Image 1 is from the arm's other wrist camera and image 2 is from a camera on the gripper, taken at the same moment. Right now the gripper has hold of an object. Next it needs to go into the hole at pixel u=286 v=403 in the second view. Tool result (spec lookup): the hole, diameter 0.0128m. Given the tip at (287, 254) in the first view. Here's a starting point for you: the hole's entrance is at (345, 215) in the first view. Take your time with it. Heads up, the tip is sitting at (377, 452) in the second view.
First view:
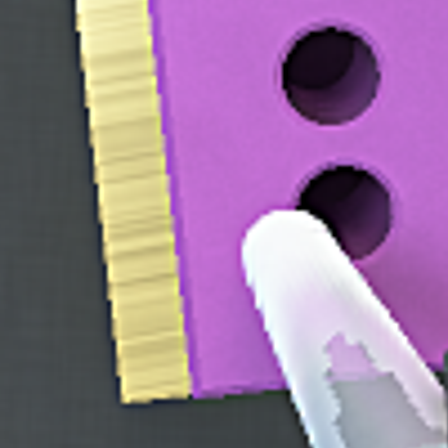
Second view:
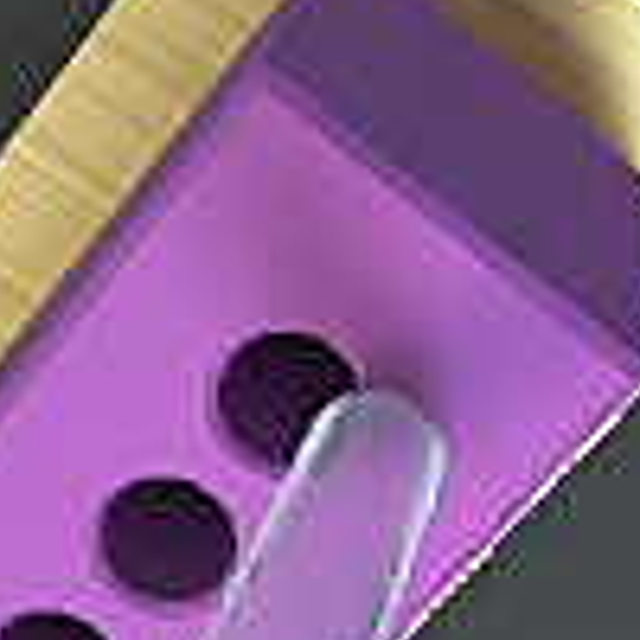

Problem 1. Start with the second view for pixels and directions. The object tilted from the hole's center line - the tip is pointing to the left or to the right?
Right
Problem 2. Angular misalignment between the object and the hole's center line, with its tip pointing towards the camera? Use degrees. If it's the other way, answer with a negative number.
-1
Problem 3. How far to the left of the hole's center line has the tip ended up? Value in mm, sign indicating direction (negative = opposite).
-8.7
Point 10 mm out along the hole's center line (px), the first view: (350, 228)
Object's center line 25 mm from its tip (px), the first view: (308, 293)
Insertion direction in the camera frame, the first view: [-0.10, -0.12, 0.99]
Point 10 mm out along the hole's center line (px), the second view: (271, 447)
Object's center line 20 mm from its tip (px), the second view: (338, 541)
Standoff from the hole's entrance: 4.8 mm
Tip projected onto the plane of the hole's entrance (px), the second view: (382, 431)
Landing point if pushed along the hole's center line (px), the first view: (286, 248)
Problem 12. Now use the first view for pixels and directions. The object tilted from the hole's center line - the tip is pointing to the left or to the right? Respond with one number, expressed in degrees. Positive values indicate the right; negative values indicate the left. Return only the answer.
-4
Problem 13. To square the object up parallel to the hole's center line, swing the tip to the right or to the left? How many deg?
4 deg right
